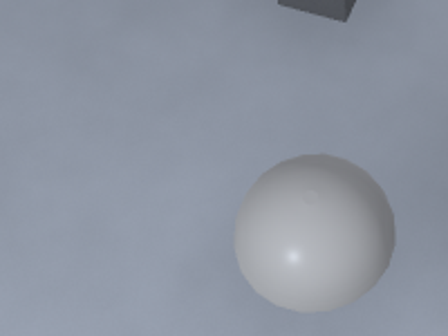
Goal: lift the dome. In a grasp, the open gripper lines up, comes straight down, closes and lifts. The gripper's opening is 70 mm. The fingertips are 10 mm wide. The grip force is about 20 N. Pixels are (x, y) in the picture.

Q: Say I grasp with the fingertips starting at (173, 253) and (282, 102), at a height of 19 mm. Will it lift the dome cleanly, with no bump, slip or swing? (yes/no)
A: no
